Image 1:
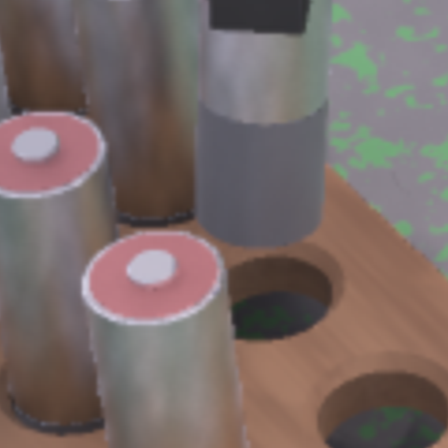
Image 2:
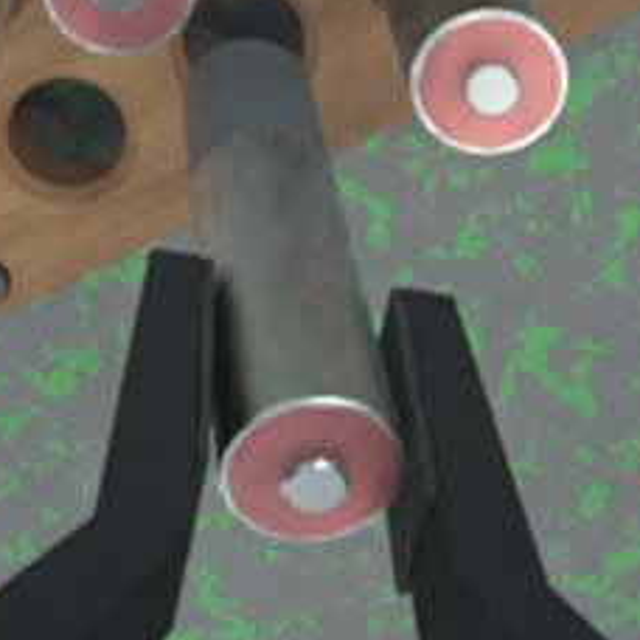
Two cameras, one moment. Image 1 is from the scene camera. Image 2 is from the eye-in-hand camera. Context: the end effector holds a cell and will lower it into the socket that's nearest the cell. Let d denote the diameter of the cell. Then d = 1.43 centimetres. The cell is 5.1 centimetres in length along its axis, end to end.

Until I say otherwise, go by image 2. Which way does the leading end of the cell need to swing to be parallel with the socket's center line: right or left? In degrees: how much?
Right, 4°

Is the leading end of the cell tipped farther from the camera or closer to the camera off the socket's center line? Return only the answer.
Closer

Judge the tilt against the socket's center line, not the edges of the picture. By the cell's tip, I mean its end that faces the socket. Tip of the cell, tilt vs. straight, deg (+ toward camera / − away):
7°

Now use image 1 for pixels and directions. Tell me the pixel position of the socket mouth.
(267, 288)

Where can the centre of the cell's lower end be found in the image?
(259, 214)

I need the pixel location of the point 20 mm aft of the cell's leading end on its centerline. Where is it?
(264, 65)

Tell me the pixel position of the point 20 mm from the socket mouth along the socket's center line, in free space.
(251, 154)

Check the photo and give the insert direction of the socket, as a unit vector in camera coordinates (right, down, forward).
[-0.01, 0.80, 0.60]

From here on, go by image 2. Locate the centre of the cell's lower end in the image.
(246, 94)

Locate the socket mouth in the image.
(244, 49)

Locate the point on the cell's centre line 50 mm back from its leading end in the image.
(313, 475)

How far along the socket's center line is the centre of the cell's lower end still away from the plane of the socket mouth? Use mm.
11.2 mm

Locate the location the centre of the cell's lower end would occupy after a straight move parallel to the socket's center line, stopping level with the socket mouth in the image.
(244, 49)

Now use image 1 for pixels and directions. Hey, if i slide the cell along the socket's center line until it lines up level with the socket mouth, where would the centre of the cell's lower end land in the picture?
(268, 288)
